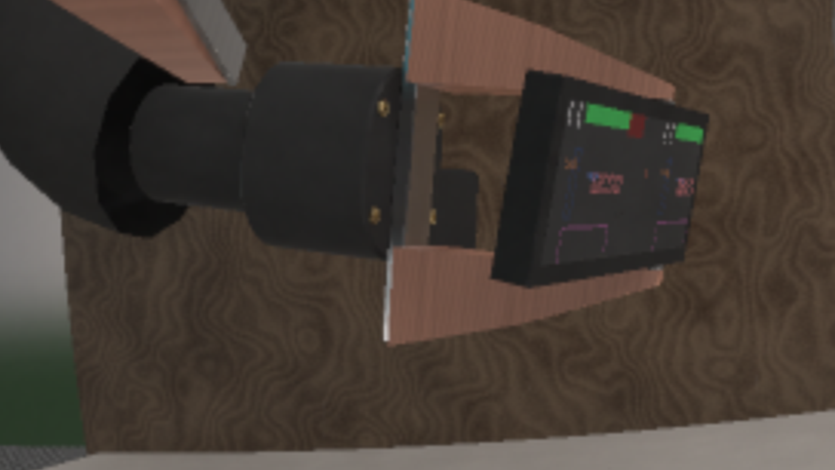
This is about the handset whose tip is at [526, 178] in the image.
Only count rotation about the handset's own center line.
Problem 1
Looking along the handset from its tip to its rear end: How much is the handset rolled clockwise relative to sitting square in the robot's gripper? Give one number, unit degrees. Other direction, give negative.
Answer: 7
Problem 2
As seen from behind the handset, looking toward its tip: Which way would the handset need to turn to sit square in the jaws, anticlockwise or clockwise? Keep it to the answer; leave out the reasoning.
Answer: Clockwise
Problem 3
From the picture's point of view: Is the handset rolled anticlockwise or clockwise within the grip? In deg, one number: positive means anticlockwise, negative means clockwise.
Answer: -7
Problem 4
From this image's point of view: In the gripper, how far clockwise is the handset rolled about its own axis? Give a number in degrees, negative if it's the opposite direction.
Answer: 7
